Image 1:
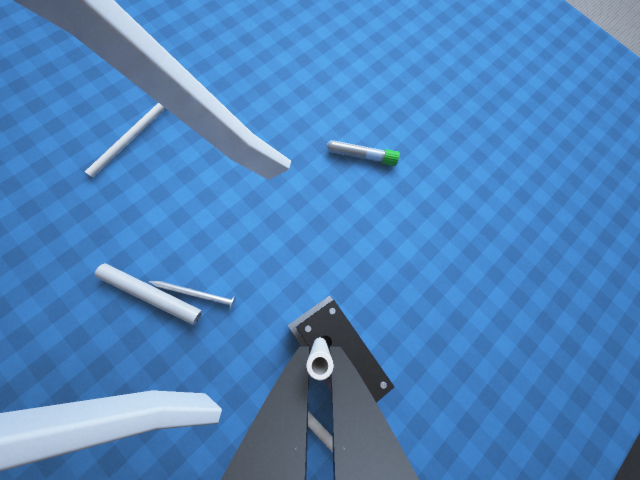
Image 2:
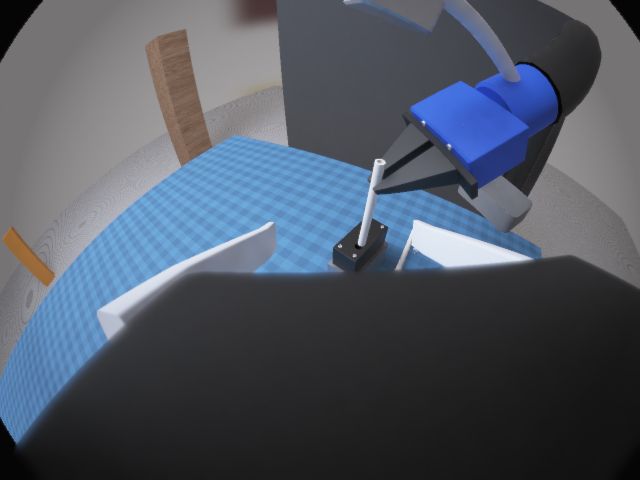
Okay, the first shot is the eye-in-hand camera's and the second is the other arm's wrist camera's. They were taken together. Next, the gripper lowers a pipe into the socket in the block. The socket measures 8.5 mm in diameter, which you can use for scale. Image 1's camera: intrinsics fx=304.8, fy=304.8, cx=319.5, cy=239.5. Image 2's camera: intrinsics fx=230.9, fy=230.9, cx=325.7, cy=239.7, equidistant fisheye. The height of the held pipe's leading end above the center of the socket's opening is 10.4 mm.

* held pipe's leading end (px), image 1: (319, 344)
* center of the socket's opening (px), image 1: (325, 342)
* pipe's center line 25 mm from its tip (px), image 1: (319, 347)
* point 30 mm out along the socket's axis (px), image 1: (331, 345)
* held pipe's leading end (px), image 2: (361, 243)
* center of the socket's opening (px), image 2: (358, 246)
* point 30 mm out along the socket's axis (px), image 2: (361, 227)
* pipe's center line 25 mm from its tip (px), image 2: (365, 228)
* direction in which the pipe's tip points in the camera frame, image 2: [-0.02, 0.58, 0.81]
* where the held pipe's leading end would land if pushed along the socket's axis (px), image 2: (360, 249)
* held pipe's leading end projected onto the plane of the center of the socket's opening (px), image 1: (318, 343)
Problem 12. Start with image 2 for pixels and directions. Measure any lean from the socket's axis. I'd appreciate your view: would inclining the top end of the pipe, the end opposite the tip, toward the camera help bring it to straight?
No
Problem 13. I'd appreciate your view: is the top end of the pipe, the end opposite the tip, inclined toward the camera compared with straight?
Yes
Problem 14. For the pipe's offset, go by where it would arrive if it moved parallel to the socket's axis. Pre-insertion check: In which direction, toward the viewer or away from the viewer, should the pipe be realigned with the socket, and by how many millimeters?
Away from the viewer, 3.8 mm
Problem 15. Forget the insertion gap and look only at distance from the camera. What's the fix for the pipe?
Move it away from the camera.
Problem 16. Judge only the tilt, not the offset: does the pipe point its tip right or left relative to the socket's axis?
left
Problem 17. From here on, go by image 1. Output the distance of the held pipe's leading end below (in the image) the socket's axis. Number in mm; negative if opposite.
0.7
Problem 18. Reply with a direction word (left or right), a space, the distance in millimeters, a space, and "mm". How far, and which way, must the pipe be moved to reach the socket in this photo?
right 4.5 mm
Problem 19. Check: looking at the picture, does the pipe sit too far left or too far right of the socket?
Too far left
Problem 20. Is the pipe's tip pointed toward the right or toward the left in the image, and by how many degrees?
Toward the right, 5°
